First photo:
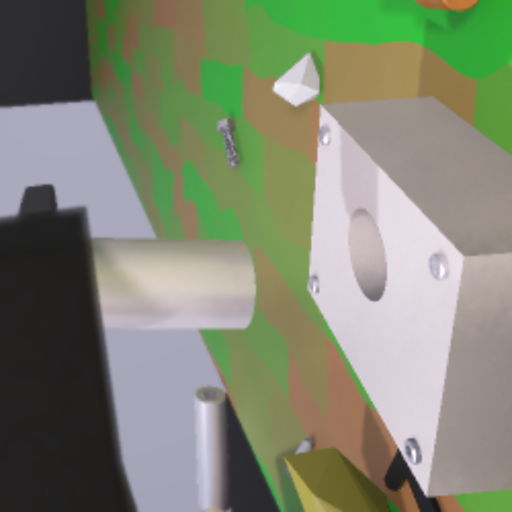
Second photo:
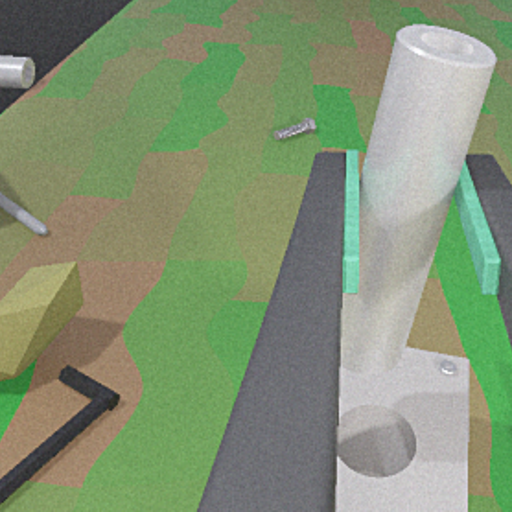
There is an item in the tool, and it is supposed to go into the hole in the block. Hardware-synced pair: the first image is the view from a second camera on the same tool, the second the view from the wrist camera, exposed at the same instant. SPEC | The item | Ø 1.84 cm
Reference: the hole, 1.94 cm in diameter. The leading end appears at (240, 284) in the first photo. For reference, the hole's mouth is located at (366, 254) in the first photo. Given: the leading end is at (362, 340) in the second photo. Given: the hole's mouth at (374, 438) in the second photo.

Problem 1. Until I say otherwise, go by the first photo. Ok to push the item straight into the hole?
Not yet. Swing the item's rear end 5° down in the image and 6° farther from the camera, pivoting on its leading end. Move the item 4 mm up in the image and 4 mm closer to the camera. Then guide it straight in.
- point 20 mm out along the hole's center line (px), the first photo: (272, 261)
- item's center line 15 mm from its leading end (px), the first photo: (171, 283)
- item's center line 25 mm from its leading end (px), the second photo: (388, 248)
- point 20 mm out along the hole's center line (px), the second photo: (383, 369)
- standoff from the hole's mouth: 26 mm
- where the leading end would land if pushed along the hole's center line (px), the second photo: (351, 432)
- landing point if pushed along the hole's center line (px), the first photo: (363, 274)
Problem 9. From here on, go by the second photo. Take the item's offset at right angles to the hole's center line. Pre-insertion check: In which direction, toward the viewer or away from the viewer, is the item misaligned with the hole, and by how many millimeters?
Away from the viewer, 1 mm
